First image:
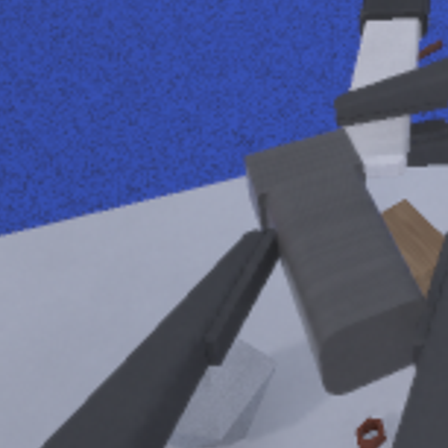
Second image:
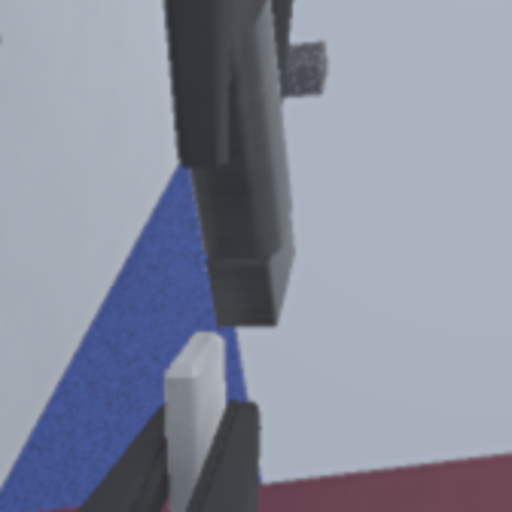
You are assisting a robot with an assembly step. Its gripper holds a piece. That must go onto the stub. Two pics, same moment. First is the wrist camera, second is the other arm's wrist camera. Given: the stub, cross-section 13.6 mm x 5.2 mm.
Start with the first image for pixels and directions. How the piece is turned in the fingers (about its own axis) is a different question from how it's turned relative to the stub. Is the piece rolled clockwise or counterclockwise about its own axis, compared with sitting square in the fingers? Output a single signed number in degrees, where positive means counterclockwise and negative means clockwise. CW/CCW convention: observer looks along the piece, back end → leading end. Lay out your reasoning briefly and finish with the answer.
Across its leading end, its midline runs from (246, 177) to (347, 147)
Square in the fingers, that would run from (246, 177) to (347, 147)
So it's rolled about 0°
Answer: 0
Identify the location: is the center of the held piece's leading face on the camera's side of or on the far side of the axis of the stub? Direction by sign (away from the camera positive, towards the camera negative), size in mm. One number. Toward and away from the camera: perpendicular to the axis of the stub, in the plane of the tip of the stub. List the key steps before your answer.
The first image: leading end at (298, 161), stub at (369, 171)
The second image: leading end at (258, 288), stub at (194, 348)
Let g be the gap along the axis, d the offset away from the first image's camera, and s the offset to the right in the first image
s ≈ -13.1 mm
In the first image it looks -0.8 mm out along the axis: 0.59 g + 0.8 d + 0.05 s = -0.8
In the second image it looks 7.9 mm out along the axis: 0.92 g + 0.21 d - 0.34 s = 7.9
Solving: g = 4.6 mm, d = -3.5 mm
Answer: -3.5
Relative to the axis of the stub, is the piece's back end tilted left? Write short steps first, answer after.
Leading end at (298, 161)
50 mm back along its center line: (377, 346)
If it were straight, that would be at (232, 386)
The difference has a component of 134.5 px right
At about 7.58 px/mm, that's 134.5 / 7.58 = 17.7 mm
Its back end leans asin(17.7 / 50) = 21° that way, so its leading end points left
Answer: no
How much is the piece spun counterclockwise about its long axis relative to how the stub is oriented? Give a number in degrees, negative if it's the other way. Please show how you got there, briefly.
Across its leading end, its midline runs from (246, 177) to (347, 147)
Matched to the stub, that would run from (246, 176) to (347, 148)
So it's rolled about 1° counterclockwise
Answer: +1
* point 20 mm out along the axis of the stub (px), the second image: (189, 218)
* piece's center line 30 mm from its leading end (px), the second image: (236, 133)
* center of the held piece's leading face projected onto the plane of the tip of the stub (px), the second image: (258, 316)
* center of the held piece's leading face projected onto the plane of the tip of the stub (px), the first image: (302, 147)
